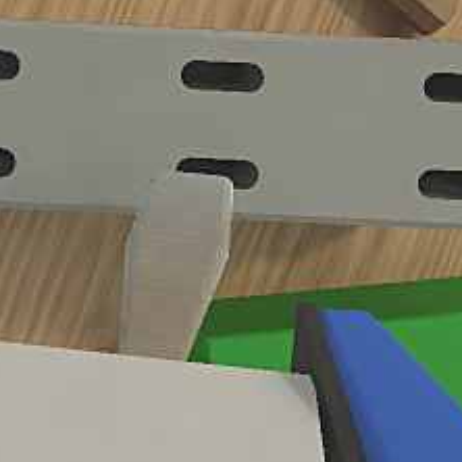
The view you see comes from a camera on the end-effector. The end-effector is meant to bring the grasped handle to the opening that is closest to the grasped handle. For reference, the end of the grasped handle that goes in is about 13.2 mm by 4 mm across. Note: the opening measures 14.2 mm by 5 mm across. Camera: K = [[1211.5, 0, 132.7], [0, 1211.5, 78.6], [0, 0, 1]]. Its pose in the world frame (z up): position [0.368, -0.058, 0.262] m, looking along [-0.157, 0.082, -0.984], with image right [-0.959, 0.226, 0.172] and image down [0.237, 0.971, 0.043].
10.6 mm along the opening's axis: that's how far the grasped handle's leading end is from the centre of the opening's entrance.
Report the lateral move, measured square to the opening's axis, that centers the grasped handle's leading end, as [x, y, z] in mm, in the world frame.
[-4.5, 1.2, 0.8]

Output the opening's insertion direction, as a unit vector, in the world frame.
[-0.15, 0.04, -0.99]

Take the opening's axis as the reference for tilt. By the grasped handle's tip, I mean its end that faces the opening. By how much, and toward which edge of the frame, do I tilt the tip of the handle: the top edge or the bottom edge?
5° toward the bottom edge

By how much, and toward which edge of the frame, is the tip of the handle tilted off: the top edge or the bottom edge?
5° toward the top edge

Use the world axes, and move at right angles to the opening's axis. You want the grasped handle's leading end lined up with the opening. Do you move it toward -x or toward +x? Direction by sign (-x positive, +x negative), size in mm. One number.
4.5

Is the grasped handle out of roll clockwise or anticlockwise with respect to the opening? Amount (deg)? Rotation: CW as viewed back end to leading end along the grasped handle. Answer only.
clockwise, 2°

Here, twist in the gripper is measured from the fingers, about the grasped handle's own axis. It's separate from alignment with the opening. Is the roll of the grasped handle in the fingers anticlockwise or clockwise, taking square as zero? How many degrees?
clockwise, 1°

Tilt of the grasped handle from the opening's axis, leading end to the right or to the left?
right

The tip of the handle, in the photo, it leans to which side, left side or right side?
right

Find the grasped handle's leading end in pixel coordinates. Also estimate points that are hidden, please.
[193, 180]

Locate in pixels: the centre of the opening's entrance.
[217, 173]

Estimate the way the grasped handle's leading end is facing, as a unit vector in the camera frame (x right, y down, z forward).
[0.10, -0.12, 0.99]

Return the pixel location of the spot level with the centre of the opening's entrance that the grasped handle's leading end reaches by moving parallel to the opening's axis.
[189, 173]
